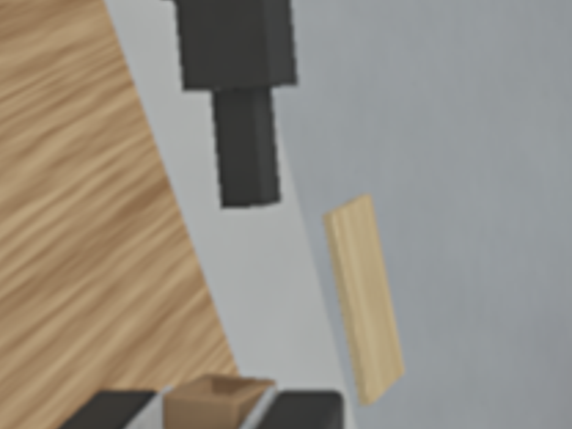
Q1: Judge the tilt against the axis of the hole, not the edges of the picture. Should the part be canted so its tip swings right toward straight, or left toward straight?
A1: Left

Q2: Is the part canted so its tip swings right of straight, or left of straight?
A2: Right

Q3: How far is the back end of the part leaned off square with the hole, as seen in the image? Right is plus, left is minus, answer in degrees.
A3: -4°

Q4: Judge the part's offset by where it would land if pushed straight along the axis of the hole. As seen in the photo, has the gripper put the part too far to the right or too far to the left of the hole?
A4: It has put it too far to the right.

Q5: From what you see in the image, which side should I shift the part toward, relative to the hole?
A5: The left

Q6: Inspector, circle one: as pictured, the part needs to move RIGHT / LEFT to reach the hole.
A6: Left
